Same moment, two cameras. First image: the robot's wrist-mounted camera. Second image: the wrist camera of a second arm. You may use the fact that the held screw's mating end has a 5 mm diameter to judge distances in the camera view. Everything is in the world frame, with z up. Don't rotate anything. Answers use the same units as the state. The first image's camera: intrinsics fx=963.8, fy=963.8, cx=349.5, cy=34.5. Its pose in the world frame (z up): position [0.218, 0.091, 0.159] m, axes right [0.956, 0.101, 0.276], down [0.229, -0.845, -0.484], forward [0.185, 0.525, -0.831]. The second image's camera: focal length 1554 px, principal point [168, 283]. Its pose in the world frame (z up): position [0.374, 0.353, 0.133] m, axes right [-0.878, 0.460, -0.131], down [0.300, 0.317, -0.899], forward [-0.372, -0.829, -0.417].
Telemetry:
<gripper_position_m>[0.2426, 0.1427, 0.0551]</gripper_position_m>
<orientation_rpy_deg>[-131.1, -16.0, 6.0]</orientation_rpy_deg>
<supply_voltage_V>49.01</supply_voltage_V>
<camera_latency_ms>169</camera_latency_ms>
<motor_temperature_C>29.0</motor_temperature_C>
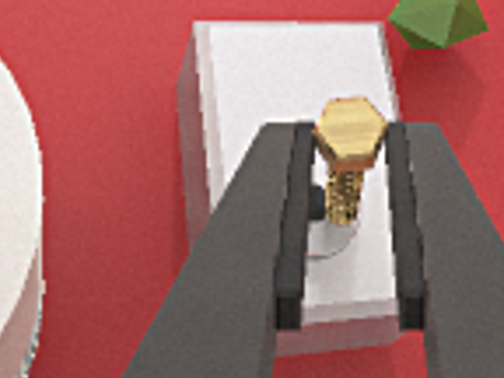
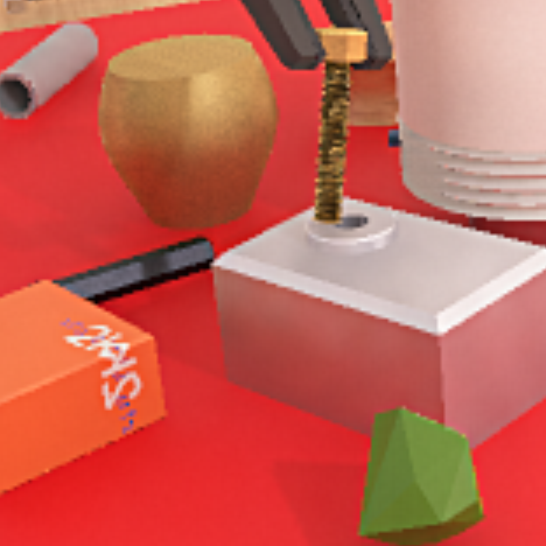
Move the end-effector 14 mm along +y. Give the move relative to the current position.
[0.0000, 0.0140, 0.0000]
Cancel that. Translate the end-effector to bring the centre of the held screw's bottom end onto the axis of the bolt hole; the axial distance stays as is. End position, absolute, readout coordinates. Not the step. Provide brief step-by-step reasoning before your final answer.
Now at [0.2426, 0.1427, 0.0551]
Move by [-0.0042, 0.0008, 0.0000]
x: 0.2426 - 0.0042 = 0.2384
y: 0.1427 + 0.0008 = 0.1435
z: 0.0551 + 0.0000 = 0.0551
Answer: [0.2384, 0.1435, 0.0551]
